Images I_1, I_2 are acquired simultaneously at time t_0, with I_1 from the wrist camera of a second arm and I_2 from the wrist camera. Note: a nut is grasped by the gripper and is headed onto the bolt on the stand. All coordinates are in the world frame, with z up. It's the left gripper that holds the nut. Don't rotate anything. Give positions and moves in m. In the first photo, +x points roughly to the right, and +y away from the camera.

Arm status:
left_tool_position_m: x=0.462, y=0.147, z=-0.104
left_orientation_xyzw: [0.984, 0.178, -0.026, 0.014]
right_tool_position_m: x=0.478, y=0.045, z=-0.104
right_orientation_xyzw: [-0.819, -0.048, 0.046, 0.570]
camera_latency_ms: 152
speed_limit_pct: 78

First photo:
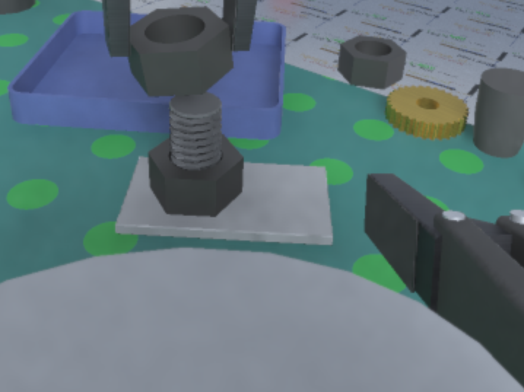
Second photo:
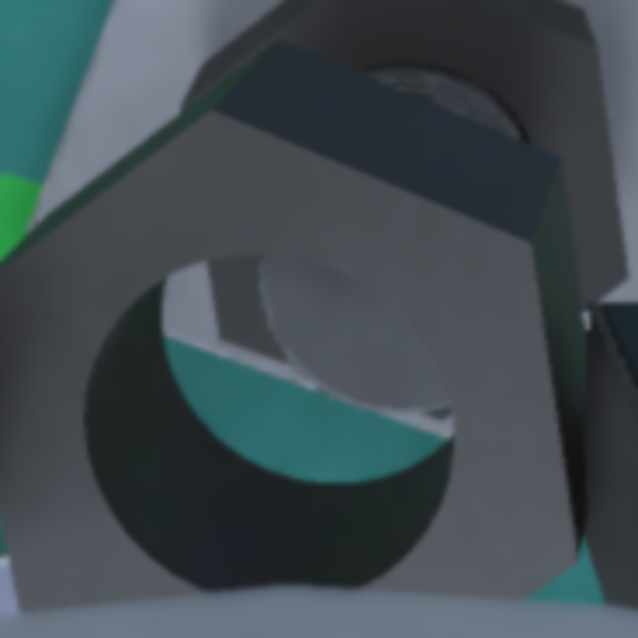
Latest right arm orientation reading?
[-0.819, -0.048, 0.046, 0.570]
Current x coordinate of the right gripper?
0.478 m
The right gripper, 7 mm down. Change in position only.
x=0.000, y=0.000, z=-0.007
